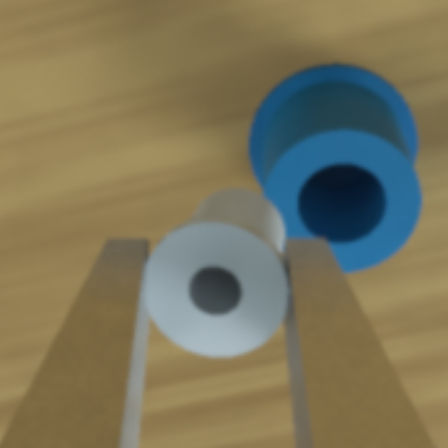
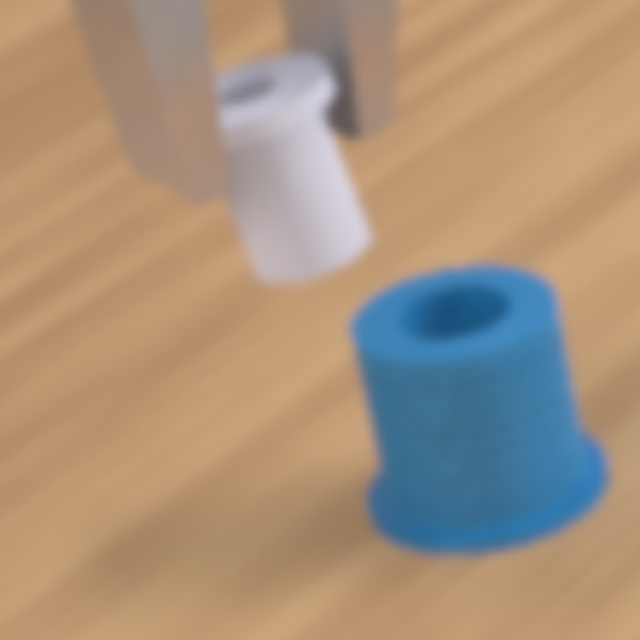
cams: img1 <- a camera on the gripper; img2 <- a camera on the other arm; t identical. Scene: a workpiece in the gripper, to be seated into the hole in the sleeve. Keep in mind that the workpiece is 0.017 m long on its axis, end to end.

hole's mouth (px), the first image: (341, 204)
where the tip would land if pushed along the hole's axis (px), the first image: (239, 191)
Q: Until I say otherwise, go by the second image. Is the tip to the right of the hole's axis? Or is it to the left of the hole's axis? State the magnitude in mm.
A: 12 mm left
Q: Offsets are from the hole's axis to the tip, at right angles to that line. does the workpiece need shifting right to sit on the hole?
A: yes
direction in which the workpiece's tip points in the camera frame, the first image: [0.13, -0.33, 0.93]
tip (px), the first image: (237, 232)
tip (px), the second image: (312, 253)
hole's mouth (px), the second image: (453, 312)
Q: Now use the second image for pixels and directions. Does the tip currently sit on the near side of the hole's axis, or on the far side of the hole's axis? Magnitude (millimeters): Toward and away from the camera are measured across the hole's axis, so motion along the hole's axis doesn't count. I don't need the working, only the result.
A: 6 mm to the near side
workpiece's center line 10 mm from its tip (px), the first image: (224, 265)
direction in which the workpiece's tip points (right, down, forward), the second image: [0.22, 0.83, 0.52]
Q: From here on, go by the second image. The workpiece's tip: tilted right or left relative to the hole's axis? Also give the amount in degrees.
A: 9° right
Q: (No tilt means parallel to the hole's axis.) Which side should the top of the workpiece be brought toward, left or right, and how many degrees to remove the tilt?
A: Right, 9°
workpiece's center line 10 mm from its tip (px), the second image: (274, 158)
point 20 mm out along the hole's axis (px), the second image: (416, 123)
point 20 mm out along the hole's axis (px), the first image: (354, 283)
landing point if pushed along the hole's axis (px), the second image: (337, 361)
